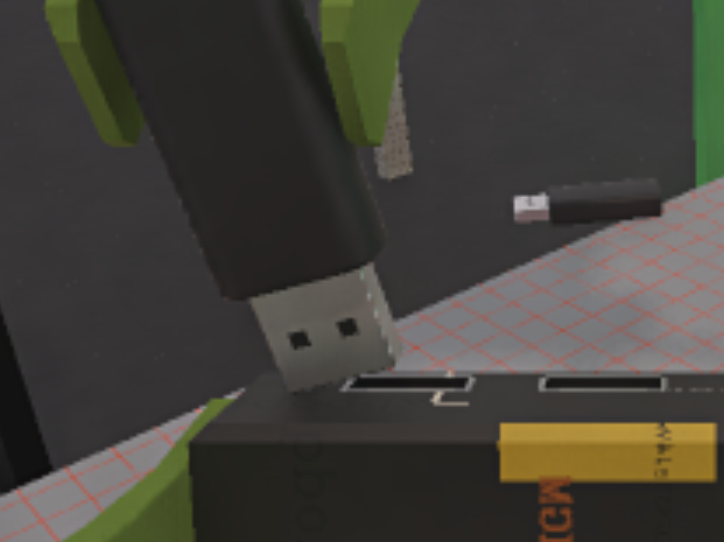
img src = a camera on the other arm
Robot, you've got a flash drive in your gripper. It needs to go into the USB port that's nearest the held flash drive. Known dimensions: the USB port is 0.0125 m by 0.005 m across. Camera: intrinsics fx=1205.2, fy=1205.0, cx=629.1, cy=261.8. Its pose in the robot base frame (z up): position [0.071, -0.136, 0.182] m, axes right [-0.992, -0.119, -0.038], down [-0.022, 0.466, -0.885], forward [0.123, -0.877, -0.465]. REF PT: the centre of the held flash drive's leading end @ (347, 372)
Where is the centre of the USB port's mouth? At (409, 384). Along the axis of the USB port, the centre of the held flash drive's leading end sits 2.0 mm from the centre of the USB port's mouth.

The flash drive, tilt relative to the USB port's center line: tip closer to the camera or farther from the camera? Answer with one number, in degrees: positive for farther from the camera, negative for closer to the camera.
7
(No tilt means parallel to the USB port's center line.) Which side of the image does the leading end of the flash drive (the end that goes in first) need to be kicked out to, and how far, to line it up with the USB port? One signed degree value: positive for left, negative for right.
17°
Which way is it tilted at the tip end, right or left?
right
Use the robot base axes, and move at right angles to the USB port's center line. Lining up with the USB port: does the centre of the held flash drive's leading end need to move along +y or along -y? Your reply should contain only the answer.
-y
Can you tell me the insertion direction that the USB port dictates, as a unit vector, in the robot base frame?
[0.00, 0.30, -0.95]
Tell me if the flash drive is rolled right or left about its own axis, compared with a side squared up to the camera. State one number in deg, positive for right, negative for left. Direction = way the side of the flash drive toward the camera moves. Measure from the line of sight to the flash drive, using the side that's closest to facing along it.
-21
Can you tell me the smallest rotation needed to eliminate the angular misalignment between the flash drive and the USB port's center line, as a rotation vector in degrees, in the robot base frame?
[13, -13, -4]
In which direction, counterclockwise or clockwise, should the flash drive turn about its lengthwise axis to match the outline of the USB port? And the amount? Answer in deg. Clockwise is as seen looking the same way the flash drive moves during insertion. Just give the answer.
counterclockwise, 1°
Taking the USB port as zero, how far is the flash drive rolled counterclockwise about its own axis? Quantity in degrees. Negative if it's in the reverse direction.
-1
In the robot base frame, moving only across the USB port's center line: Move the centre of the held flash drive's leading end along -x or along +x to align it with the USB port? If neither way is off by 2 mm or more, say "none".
-x
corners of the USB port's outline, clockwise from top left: (356, 378), (470, 378), (464, 390), (345, 390)
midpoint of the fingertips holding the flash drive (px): (218, 94)
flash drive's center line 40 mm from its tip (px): (200, 3)
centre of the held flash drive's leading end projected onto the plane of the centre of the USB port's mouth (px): (348, 390)
